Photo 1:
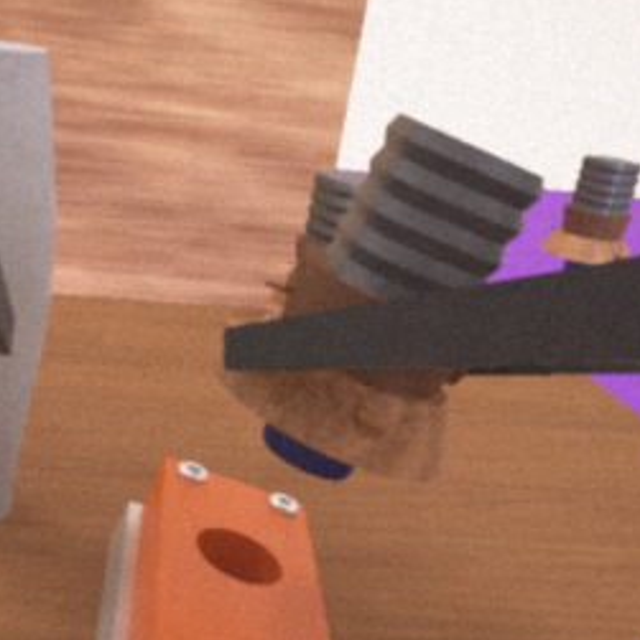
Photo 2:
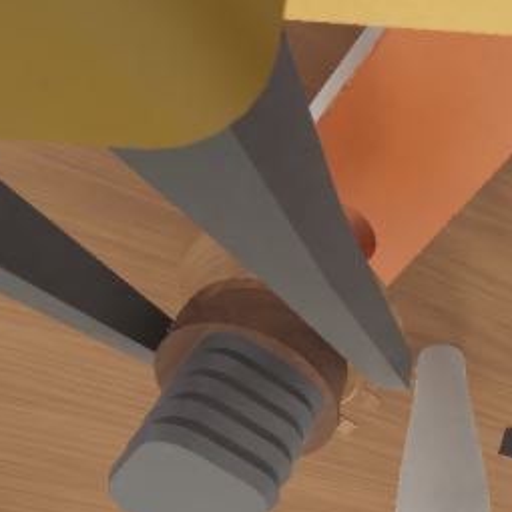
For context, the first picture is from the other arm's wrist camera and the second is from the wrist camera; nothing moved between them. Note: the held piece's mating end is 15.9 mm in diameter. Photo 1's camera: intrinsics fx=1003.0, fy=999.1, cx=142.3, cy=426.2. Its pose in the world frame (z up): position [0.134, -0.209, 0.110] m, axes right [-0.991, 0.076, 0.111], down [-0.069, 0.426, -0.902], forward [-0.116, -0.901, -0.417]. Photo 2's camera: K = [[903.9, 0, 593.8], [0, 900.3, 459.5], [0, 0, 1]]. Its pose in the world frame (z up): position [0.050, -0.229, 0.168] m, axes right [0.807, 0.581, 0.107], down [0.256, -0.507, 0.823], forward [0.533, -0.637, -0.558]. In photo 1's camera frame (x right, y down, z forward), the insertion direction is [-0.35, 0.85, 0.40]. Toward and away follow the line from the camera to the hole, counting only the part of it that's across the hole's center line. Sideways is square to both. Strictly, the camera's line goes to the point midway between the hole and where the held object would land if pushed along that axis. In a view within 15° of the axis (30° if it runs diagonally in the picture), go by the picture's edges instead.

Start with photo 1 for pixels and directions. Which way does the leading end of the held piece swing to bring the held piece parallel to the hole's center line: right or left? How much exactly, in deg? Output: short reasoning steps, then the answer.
Leading end at (304,454)
50 mm back along its center line: (457,165)
If it were straight, that would be at (450,162)
The difference has a component of 7.9 px right
At about 7.09 px/mm, that's 7.9 / 7.09 = 1.1 mm
Its tail end leans asin(1.1 / 50) = 1° that way, so its leading end points left
Answer: right, 1°

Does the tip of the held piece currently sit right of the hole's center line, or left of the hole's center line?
right

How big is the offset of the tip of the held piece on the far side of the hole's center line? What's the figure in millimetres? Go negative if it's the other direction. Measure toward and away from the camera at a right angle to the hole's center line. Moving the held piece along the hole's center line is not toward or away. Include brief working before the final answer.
Photo 1: leading end at (304,454), hole at (239,555)
Photo 2: leading end at (307,288), hole at (336,235)
Let g be the gap along the axis, d the offset away from photo 1's camera, and s the offset to the right in photo 1
s ≈ 2.3 mm
In photo 1 it looks 19.4 mm out along the axis: 0.88 g + 0.47 d = 19.4
In photo 2 it looks -0.5 mm across the axis (right is positive): -0.44 d - 0.9 s = -0.5
Solving: g = 24.0 mm, d = -3.6 mm
Answer: -3.6

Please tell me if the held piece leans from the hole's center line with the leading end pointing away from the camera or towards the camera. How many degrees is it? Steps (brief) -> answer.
If it were straight, the held piece would be seen about 68° from end-on
It's seen about 71° from end-on
Its tail end leans 71 - 68 = 3° away from the camera, so its leading end points towards the camera
Answer: towards, 3°
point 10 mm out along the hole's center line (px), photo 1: (261,509)
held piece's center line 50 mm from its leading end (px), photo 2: (196,483)
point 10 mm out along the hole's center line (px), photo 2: (323,262)
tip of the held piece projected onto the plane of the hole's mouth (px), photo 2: (341,219)
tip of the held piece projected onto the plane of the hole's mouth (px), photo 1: (247,570)
